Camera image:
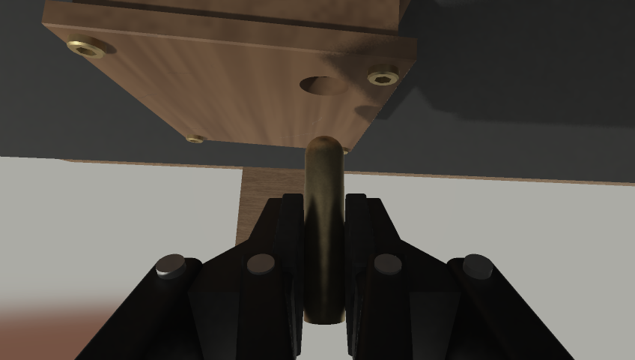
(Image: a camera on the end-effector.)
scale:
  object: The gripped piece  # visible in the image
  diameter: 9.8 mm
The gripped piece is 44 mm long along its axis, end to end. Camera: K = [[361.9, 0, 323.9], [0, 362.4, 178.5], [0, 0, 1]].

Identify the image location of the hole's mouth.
[324, 86]
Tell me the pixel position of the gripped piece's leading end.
[324, 136]
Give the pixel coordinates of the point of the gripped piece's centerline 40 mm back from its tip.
[324, 302]
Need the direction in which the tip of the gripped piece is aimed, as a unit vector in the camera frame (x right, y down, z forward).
[0.00, -0.99, 0.13]
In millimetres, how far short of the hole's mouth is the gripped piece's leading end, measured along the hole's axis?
12 mm
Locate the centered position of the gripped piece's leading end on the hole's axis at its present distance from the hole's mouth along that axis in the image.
[320, 132]
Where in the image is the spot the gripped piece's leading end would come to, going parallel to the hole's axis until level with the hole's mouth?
[327, 91]
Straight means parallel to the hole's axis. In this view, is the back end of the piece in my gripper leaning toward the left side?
No
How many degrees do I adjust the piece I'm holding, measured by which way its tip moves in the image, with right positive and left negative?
4°
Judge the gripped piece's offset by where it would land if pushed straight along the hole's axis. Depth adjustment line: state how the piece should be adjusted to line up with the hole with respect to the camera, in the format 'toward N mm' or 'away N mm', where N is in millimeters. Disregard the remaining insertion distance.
toward 3 mm
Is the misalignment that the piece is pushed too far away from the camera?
Yes
